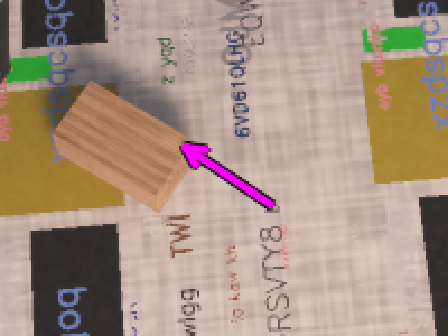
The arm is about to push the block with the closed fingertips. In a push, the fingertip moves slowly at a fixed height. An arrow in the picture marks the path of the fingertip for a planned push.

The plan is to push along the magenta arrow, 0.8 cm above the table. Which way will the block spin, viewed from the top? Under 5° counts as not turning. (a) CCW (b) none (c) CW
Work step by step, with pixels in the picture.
The push goes from [270, 204] to [185, 147].
In the picture, it goes mostly left.
The center of mass is at [124, 146].
The push's line passes above the center of mass.
Pushing left, above the center of mass, turns it counterclockwise.
Answer: a
